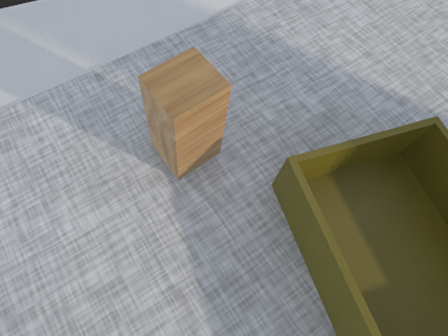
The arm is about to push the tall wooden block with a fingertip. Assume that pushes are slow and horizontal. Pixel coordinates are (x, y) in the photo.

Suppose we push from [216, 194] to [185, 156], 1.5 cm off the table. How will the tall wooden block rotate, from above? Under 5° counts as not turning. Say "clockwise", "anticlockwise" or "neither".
clockwise
